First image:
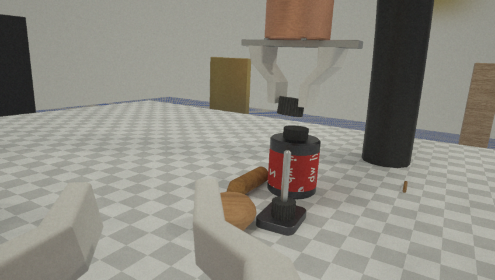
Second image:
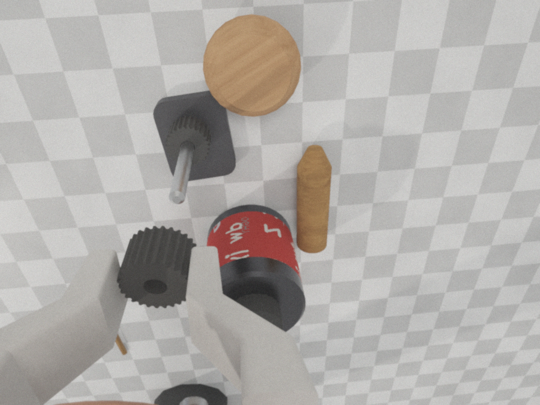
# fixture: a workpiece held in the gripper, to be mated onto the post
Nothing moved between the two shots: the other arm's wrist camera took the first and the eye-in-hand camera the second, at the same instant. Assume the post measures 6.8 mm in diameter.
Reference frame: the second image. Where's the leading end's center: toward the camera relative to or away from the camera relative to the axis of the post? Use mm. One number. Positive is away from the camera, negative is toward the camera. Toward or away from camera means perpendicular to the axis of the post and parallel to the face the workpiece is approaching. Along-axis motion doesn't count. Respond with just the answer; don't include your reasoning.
-1.7
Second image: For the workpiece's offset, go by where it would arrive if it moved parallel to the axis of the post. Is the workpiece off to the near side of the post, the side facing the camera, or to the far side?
near
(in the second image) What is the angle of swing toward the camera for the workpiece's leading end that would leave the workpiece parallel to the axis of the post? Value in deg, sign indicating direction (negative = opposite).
-6.8
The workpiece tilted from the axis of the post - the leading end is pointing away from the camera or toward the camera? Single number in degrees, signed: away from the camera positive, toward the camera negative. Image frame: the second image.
-6.8
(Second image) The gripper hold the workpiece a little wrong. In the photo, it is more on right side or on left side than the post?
Left side
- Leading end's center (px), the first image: (289, 115)
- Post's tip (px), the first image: (287, 150)
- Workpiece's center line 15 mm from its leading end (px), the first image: (292, 98)
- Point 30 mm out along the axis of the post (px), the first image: (290, 118)
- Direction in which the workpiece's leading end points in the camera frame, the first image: [-0.14, 0.97, 0.17]
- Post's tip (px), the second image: (176, 199)
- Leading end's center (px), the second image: (163, 249)
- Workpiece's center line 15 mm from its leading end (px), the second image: (155, 285)
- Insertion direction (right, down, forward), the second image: [-0.09, -0.56, 0.82]
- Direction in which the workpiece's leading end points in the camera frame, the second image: [-0.04, -0.65, 0.76]
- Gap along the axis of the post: 33.6 mm
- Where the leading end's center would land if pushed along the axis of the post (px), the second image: (175, 196)
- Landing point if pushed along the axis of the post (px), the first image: (286, 151)
